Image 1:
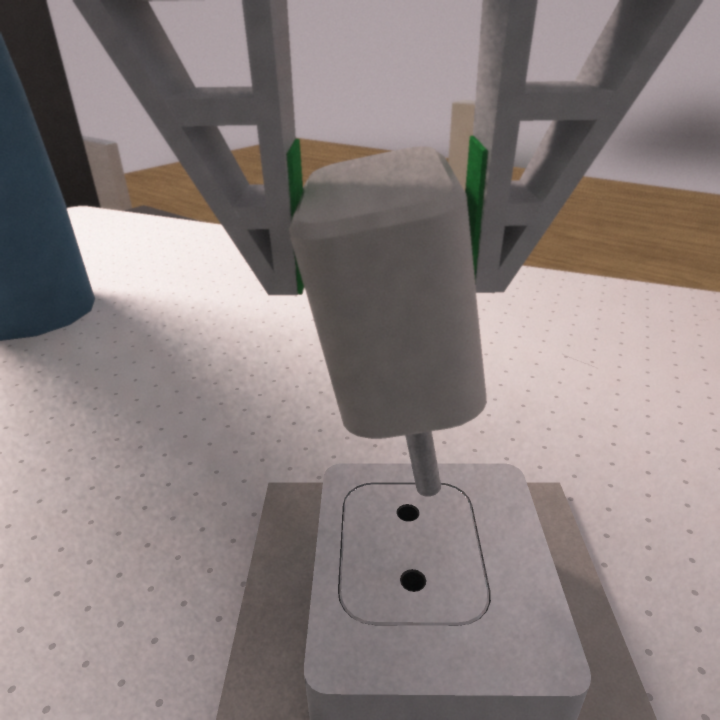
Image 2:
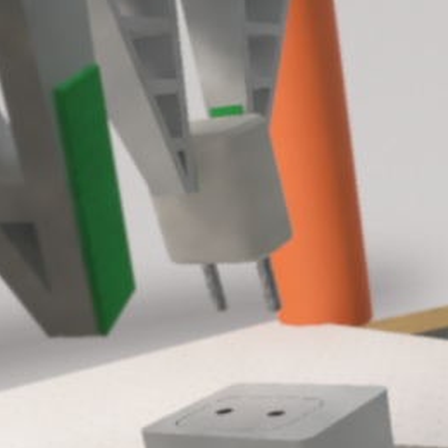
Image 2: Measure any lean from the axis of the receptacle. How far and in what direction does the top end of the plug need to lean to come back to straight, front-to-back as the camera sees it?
9° away from the camera
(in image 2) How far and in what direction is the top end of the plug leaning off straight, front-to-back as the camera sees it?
9° toward the camera
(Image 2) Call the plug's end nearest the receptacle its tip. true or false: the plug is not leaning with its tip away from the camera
false
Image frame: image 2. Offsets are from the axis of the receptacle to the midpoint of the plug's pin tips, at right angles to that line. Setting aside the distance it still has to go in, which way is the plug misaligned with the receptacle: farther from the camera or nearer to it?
Nearer
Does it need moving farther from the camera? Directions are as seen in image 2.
Yes.
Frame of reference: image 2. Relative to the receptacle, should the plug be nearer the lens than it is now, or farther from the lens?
Farther
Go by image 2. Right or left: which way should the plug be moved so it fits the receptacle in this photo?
left
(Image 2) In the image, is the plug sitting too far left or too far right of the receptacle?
Right
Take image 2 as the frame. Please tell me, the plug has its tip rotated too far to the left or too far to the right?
Too far to the right.
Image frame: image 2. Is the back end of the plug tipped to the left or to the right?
left
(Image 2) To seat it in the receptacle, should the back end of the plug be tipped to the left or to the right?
right
